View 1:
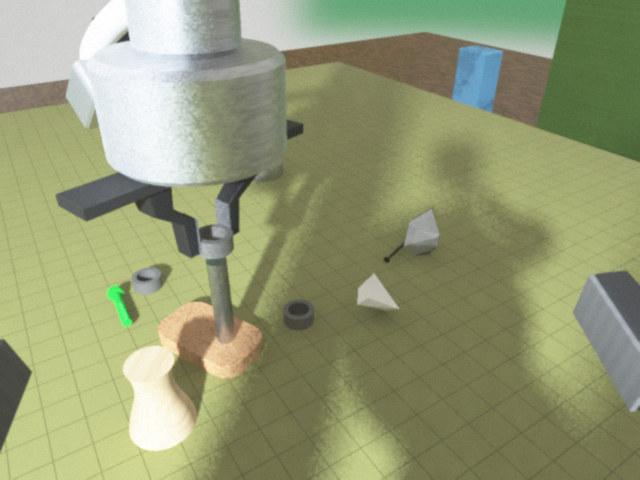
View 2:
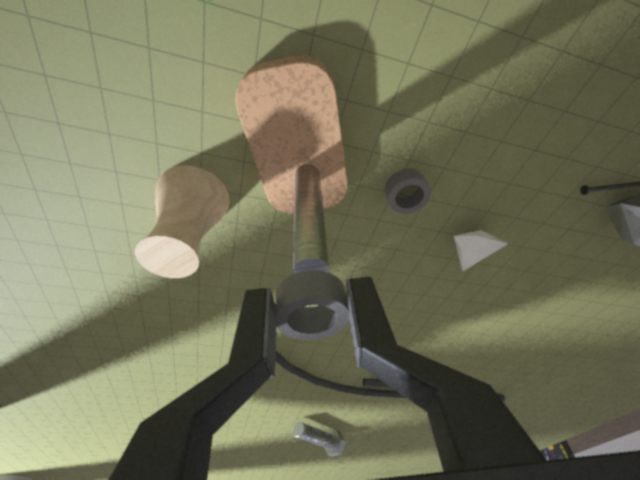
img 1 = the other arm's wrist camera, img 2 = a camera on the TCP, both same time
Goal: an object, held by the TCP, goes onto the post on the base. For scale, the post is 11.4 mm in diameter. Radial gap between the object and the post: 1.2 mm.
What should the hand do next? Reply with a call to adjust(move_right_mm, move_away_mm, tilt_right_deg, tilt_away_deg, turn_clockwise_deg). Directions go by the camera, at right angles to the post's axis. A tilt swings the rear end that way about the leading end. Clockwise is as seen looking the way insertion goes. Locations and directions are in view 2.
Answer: adjust(0.4, -0.8, -1, 0, 0)
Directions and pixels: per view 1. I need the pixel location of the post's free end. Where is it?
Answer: (216, 260)
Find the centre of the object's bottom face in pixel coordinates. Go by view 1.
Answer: (214, 248)
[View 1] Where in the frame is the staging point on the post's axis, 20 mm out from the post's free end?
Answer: (212, 228)
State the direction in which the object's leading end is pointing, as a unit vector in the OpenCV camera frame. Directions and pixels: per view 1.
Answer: [-0.01, 0.85, 0.52]
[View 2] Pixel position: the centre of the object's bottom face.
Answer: (310, 292)
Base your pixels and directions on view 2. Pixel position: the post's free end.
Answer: (311, 271)
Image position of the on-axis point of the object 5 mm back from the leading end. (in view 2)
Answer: (311, 306)
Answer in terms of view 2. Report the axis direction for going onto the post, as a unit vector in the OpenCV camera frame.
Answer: [-0.05, -0.67, 0.74]
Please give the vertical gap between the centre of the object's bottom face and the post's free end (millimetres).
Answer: 7.9 mm
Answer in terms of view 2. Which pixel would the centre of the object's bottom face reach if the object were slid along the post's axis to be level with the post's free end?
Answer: (310, 272)
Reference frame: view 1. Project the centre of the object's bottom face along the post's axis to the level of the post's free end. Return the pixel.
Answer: (216, 260)
